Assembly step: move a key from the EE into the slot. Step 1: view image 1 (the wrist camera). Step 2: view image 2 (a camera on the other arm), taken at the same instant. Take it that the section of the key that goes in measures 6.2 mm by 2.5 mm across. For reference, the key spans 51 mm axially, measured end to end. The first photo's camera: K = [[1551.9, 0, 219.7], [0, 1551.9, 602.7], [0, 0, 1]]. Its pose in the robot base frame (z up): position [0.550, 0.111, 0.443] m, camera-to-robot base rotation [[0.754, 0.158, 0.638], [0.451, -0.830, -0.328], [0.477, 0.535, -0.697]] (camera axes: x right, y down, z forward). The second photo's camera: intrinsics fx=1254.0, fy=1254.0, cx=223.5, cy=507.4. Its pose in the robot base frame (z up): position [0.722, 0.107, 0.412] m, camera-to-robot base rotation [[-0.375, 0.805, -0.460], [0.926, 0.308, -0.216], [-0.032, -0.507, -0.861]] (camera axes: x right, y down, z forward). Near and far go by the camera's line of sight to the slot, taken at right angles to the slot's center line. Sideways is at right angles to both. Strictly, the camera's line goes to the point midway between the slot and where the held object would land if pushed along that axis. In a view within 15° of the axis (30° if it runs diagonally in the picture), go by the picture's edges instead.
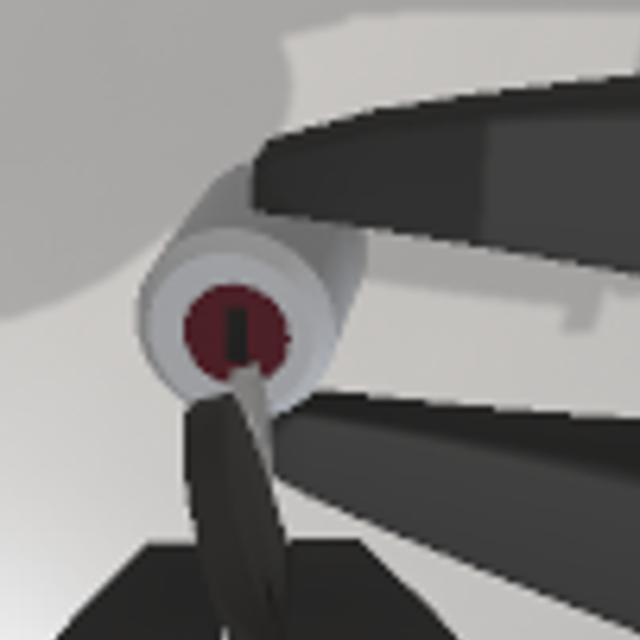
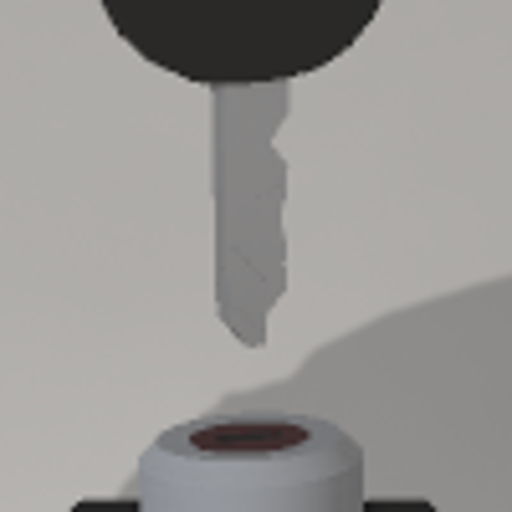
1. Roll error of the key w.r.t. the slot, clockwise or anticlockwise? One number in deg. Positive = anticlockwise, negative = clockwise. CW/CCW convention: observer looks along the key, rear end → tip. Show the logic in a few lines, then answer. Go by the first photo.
Across its tip, its midline runs from [238, 377] to [261, 371]
Matched to the slot, that would run from [238, 374] to [261, 374]
So it's rolled about 16° anticlockwise
Answer: 16
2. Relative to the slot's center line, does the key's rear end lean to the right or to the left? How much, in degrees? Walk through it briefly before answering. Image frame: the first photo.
Tip at [249, 374]
30 mm back along its center line: [250, 513]
If it were straight, that would be at [182, 510]
The difference has a component of 61.5 px to the right
At about 11.13 px/mm, that's 61.5 / 11.13 = 5.5 mm
Its rear end leans asin(5.5 / 30) = 11° that way, so its tip points to the left
Answer: right, 11°
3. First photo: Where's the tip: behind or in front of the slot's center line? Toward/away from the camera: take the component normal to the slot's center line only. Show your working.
The first photo: tip at [249, 374], slot at [236, 335]
The second photo: tip at [252, 342], slot at [249, 437]
Let g be the gap along the axis, d the offset away from the first photo's camera, and s the offset to the right in the first photo
s ≈ 3.3 mm
In the first photo it looks 2.9 mm out along the axis: 0.44 g + 0.9 d - 0.02 s = 2.9
In the second photo it looks 9.0 mm out along the axis: 0.97 g + 0.08 d - 0.25 s = 9.0
Solving: g = 10.3 mm, d = -1.7 mm
Answer: in front
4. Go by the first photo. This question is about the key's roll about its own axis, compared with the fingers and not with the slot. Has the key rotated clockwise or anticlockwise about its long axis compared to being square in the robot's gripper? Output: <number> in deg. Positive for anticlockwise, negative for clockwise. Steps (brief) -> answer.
Across its tip, its midline runs from [238, 377] to [261, 371]
Square in the fingers, that would run from [238, 374] to [261, 374]
So it's rolled about 16° anticlockwise
Answer: 16
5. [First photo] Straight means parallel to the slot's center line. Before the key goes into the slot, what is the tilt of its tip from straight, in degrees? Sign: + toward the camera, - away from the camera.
-5°
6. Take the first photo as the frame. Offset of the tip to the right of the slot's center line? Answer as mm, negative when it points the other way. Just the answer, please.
3.3
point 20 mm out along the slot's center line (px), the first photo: [194, 412]
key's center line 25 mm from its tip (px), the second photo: [249, 69]
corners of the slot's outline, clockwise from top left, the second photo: [215, 436], [278, 431], [283, 437], [219, 443]
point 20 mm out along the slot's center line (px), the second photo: [240, 235]
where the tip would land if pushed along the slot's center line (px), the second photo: [256, 446]
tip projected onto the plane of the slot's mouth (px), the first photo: [268, 336]
